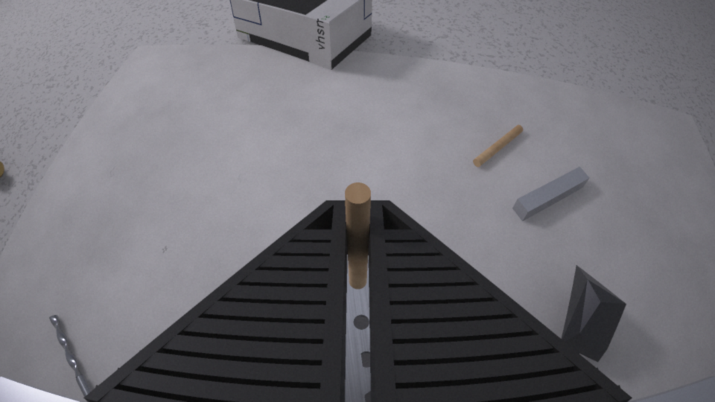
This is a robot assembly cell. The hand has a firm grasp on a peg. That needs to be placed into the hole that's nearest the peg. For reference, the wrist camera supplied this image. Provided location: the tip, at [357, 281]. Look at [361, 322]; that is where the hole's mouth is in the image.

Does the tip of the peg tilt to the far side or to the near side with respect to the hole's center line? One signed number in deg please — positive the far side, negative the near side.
0
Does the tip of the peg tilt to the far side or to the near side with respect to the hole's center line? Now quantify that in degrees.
0°
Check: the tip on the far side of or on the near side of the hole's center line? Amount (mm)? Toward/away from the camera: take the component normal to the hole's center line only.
0 mm
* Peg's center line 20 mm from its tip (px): [357, 243]
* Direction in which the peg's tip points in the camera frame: [0.00, 0.57, 0.82]
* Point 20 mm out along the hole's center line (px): [361, 301]
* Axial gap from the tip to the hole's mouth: 35 mm
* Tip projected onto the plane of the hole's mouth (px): [357, 321]
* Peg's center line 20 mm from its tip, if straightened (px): [357, 243]
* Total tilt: 0°
